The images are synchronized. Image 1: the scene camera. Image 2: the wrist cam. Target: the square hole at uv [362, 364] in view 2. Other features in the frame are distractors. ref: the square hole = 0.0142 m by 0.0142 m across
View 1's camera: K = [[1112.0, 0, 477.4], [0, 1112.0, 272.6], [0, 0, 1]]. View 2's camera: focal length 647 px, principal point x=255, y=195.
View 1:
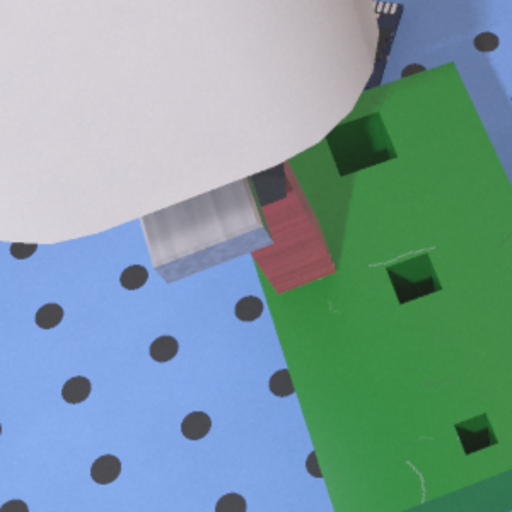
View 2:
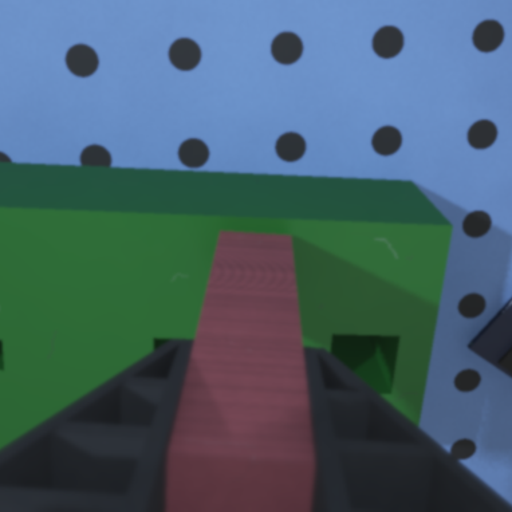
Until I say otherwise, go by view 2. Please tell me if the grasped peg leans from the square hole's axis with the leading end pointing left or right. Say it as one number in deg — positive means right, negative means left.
3
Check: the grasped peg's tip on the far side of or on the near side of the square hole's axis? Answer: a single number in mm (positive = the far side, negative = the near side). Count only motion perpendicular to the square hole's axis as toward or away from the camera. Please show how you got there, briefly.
View 2: leading end at x=253, y=266, square hole at x=362, y=364
View 1: leading end at x=298, y=256, square hole at x=360, y=143
Let g be the gap along the axis, d the offset away from view 2's camera, and s the offset to the right in view 2
s ≈ -16.4 mm
In view 2 it looks -23.9 mm out along the axis: 0.58 g + 0.81 d + 0.08 s = -23.9
In view 1 it looks -19.5 mm across the axis (right is positive): 0.92 d - 0.4 s = -19.5
Solving: g = 0.6 mm, d = -28.3 mm
Answer: -28.3
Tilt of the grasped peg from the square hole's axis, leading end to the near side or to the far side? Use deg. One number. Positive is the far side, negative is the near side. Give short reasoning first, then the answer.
If it were straight, the grasped peg would be seen about 25° from end-on
It's seen about 21° from end-on
Its tail end leans 25 - 21 = 4° to the near side, so its leading end points to the far side
Answer: 4
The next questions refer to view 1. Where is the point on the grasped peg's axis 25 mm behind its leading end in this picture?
x=269, y=207
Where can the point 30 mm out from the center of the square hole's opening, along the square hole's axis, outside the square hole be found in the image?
x=339, y=63
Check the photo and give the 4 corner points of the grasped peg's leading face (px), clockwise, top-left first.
x=260, y=242, x=317, y=220, x=336, y=271, x=278, y=294
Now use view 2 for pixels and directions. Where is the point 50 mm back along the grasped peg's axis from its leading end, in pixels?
x=244, y=416
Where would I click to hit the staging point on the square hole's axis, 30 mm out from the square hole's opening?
x=399, y=467
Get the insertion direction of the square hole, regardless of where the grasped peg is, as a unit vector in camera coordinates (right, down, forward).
[-0.05, -0.32, 0.95]
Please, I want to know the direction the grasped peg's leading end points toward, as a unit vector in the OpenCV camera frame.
[0.02, -0.26, 0.97]
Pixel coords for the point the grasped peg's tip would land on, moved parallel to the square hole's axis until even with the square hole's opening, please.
x=253, y=263
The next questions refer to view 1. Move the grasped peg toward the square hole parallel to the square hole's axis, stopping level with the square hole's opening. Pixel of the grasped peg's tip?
x=299, y=259
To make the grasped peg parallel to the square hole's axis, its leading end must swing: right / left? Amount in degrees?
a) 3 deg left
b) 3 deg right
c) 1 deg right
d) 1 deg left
a
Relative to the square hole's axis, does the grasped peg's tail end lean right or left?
left
